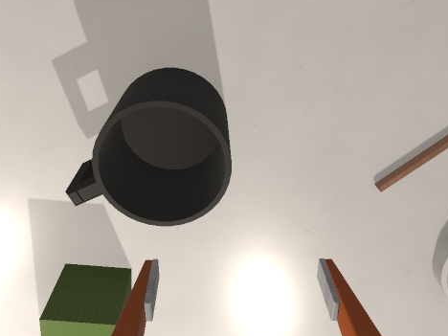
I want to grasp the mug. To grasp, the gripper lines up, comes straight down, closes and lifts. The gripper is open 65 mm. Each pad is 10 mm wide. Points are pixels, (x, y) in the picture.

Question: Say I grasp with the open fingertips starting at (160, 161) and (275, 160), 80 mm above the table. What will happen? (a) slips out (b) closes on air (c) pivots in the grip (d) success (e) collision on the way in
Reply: b
